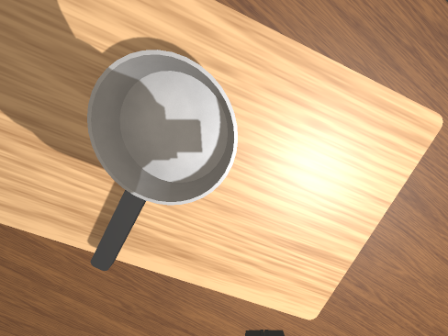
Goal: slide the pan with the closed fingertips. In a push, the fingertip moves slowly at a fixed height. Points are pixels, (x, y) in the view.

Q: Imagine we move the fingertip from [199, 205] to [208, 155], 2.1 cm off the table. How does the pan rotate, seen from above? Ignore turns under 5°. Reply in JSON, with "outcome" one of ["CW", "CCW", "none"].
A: {"outcome": "CCW"}
